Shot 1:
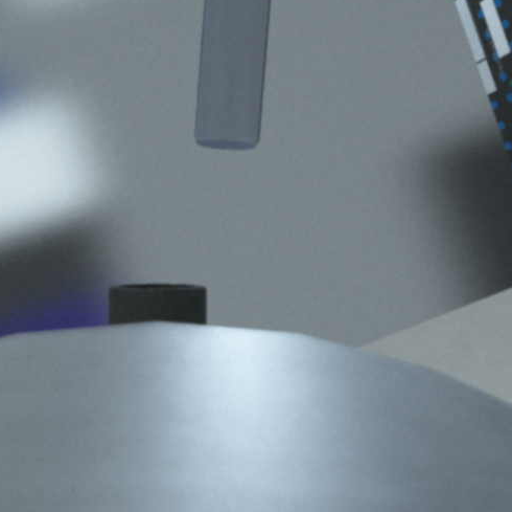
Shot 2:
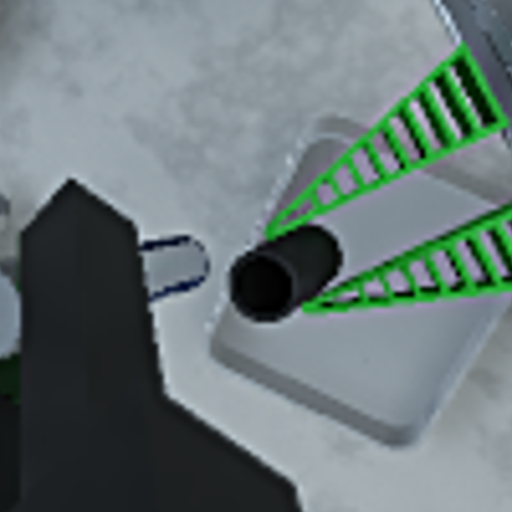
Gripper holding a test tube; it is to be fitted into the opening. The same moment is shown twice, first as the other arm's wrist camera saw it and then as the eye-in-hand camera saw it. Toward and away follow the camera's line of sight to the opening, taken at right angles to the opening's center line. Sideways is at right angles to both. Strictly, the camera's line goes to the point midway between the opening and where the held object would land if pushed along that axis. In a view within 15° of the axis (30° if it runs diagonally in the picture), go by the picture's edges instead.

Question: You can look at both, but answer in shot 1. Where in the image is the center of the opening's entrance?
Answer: (157, 286)
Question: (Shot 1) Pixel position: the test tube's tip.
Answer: (225, 145)
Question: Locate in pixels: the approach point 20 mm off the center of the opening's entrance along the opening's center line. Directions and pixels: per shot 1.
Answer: (157, 160)
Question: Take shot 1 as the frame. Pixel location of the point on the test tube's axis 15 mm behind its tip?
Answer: (233, 54)
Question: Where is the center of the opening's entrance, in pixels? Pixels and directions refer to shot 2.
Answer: (263, 286)
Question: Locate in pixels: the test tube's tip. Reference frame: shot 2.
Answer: (184, 262)
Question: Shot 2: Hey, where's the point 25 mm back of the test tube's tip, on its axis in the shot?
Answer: (137, 274)
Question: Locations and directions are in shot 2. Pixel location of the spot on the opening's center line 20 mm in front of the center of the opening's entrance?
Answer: (236, 303)
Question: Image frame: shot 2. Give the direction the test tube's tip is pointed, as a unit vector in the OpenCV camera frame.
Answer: [0.44, 0.03, 0.90]
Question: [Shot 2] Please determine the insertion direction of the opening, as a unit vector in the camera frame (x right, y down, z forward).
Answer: [0.42, -0.04, 0.91]
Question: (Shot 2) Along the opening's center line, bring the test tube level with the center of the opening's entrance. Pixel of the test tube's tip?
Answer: (218, 245)
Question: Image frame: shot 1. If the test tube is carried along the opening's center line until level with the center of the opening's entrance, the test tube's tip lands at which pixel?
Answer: (225, 284)
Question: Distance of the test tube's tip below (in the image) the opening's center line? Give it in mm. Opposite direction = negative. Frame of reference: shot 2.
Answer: -11.8
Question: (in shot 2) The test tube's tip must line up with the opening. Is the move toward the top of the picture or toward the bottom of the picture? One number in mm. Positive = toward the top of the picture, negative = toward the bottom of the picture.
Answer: -11.8
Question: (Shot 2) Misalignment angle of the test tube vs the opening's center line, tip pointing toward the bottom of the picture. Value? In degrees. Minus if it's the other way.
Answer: 4
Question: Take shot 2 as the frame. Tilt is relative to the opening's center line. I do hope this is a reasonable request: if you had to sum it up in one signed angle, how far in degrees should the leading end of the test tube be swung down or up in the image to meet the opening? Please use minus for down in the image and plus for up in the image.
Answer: +4°
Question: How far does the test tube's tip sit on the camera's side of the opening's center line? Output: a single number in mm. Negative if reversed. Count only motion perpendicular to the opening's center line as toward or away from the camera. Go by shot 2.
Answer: -4.0
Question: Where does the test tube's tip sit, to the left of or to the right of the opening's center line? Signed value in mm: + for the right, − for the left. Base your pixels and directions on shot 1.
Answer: 11.1
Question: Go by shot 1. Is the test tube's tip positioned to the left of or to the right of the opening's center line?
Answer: right
